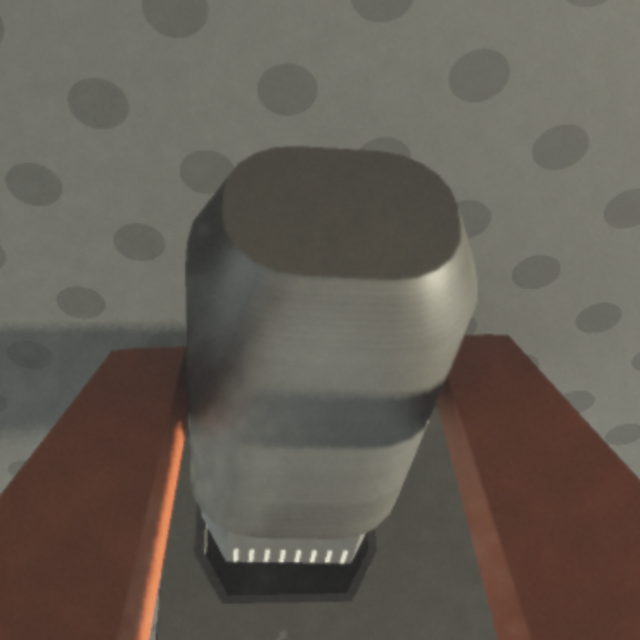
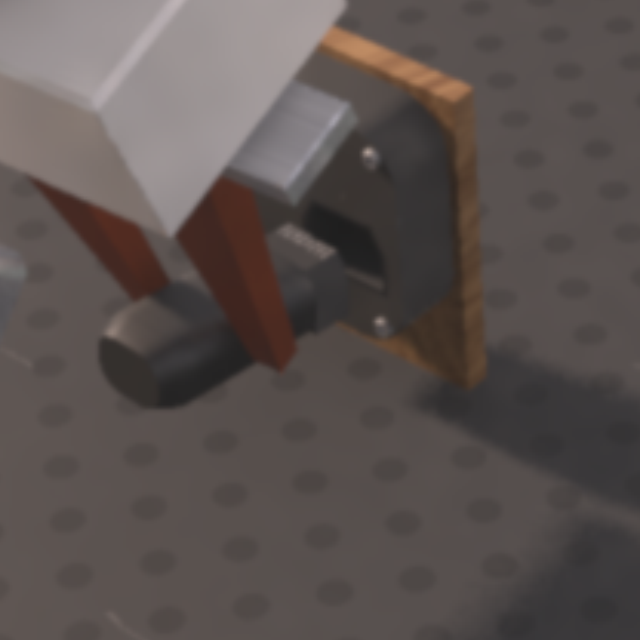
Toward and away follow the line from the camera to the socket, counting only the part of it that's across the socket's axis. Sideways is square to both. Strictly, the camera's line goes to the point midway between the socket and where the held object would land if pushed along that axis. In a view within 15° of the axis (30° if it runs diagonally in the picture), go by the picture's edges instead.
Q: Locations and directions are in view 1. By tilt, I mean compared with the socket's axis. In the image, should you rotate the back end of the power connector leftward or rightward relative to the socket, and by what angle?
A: Leftward, 4°
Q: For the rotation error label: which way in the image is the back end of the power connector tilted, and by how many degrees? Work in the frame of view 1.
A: Right, 4°
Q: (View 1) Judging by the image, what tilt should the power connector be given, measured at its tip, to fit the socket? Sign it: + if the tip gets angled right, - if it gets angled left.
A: 4°
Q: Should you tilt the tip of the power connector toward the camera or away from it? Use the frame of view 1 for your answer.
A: toward
